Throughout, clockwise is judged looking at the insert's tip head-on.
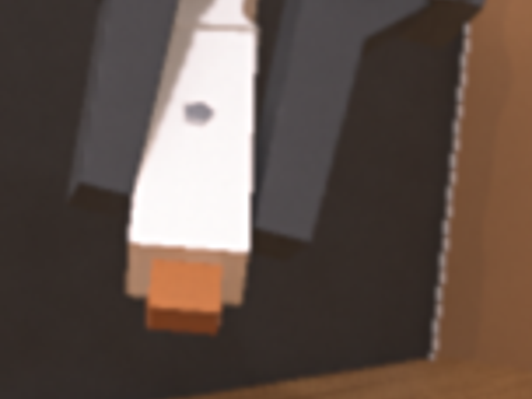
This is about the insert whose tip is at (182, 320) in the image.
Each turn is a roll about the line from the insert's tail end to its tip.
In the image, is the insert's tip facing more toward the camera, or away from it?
Toward
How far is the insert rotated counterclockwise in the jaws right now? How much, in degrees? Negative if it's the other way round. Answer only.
14
